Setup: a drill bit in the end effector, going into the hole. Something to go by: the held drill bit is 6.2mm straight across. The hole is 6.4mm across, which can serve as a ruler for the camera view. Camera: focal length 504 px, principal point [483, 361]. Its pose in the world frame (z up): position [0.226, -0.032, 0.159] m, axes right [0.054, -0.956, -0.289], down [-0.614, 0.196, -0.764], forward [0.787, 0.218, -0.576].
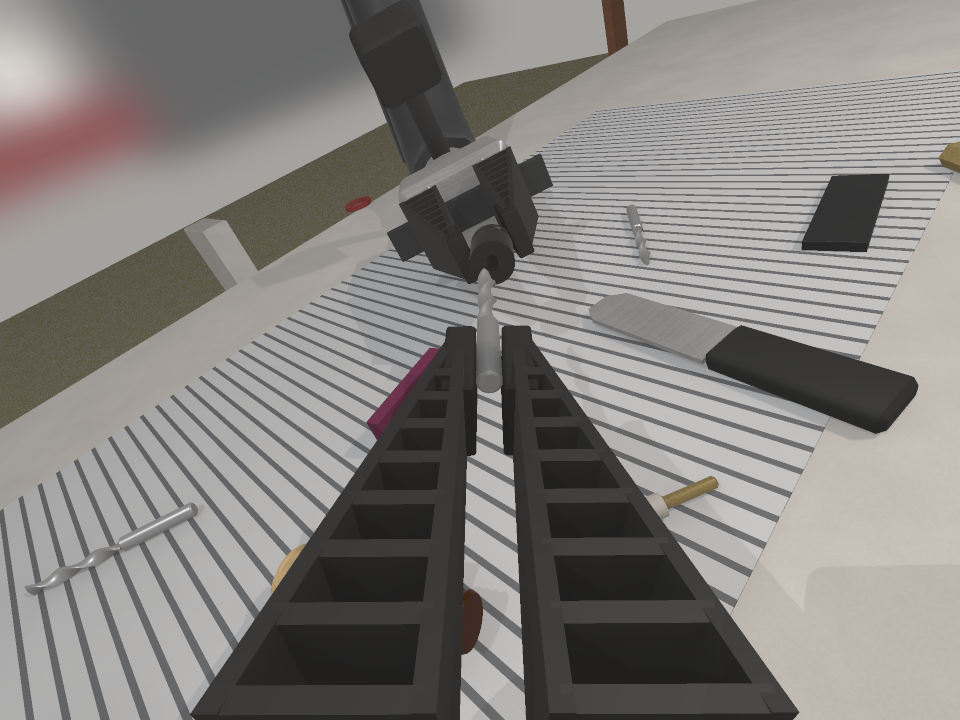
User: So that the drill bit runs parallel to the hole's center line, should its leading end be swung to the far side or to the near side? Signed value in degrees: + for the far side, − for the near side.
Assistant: -1
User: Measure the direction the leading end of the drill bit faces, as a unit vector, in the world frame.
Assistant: [0.99, 0.10, -0.12]
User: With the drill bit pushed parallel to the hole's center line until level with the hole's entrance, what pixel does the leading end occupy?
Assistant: [486, 255]
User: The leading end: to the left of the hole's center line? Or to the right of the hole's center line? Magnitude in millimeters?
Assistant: 2.3 mm left
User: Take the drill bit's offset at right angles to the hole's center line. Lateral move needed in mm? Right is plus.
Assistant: 2.3 mm
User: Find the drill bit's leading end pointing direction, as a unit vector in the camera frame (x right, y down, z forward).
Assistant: [-0.01, -0.50, 0.87]
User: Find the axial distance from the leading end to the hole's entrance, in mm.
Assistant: 21.8
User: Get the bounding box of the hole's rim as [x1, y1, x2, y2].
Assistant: [484, 255, 500, 271]
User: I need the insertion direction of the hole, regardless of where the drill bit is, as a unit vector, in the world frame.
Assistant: [0.99, 0.08, -0.10]
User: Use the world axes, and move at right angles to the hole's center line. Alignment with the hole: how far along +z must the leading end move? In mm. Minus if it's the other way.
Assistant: -3.6
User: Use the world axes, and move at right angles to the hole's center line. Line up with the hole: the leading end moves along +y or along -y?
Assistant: -y
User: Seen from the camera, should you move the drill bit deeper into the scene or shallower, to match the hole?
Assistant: Deeper
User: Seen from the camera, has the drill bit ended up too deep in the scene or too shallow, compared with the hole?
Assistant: Too shallow
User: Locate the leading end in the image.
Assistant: [486, 276]
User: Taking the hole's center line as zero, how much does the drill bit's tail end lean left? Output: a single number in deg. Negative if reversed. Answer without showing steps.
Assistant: -1
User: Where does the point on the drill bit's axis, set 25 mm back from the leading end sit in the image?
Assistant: [487, 305]
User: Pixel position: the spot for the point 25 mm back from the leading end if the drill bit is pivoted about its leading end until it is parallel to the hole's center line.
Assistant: [486, 306]
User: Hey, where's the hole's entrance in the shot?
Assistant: [492, 263]
